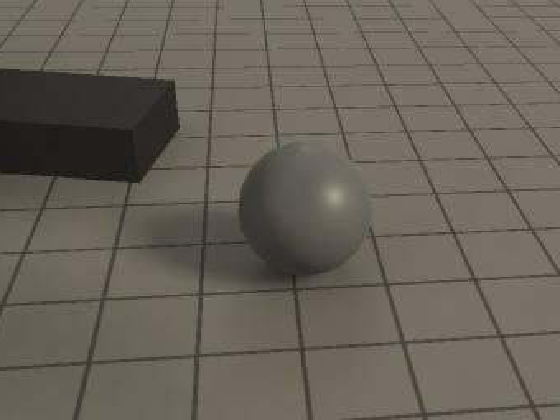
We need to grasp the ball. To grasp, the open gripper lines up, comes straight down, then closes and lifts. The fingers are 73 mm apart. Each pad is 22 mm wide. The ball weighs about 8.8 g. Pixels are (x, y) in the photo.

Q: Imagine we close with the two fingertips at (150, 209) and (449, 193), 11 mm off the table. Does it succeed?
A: Yes
